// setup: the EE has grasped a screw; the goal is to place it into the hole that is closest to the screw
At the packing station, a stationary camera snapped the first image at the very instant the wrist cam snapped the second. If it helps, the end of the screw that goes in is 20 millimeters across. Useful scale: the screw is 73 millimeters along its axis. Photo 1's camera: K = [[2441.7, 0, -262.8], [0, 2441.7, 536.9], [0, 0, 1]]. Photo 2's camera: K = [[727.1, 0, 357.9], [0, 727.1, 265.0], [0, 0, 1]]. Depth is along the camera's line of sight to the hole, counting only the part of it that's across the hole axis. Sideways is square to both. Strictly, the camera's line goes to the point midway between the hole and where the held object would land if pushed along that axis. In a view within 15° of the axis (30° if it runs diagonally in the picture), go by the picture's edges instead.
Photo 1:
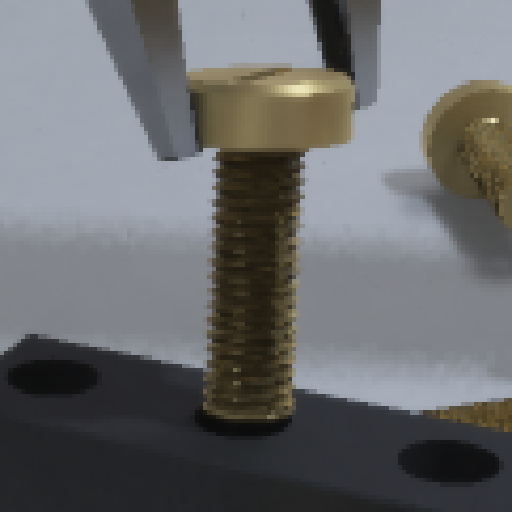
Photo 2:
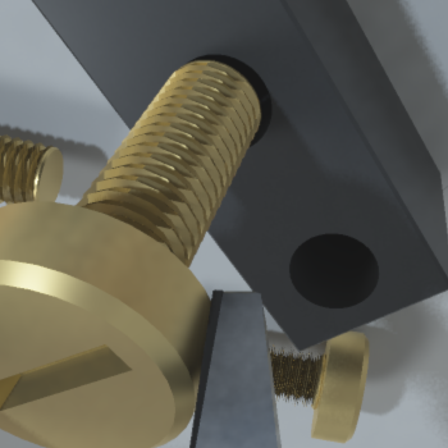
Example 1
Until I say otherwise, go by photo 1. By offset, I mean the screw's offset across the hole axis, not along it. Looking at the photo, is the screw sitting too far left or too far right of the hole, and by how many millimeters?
Too far right, 1.3 mm
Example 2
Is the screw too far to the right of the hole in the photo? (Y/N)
Y
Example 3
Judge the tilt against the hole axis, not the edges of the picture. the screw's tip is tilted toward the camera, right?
yes
